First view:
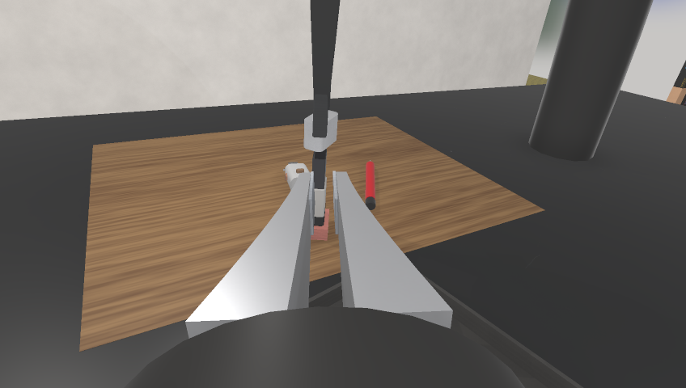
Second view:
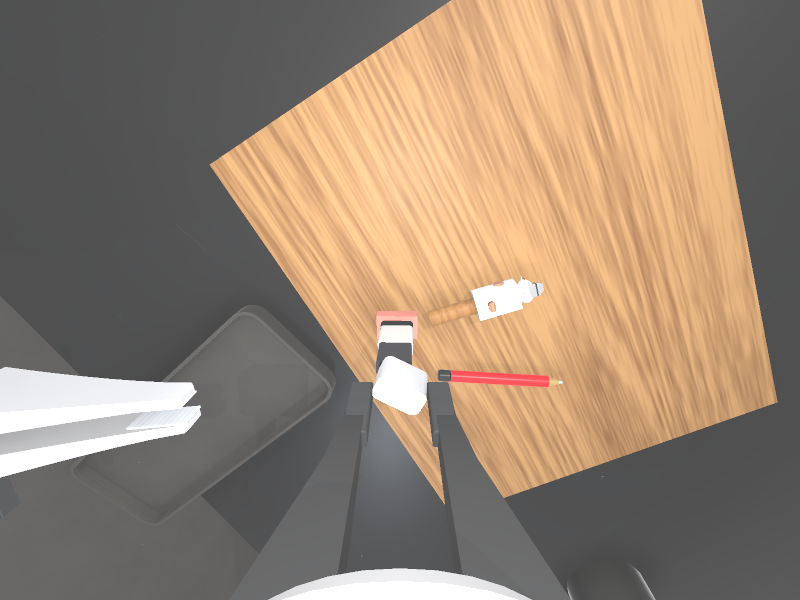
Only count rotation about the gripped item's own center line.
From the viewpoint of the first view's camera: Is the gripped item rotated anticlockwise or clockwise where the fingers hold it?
clockwise

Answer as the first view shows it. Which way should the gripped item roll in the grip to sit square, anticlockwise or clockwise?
anticlockwise

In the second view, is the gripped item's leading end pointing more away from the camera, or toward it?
away
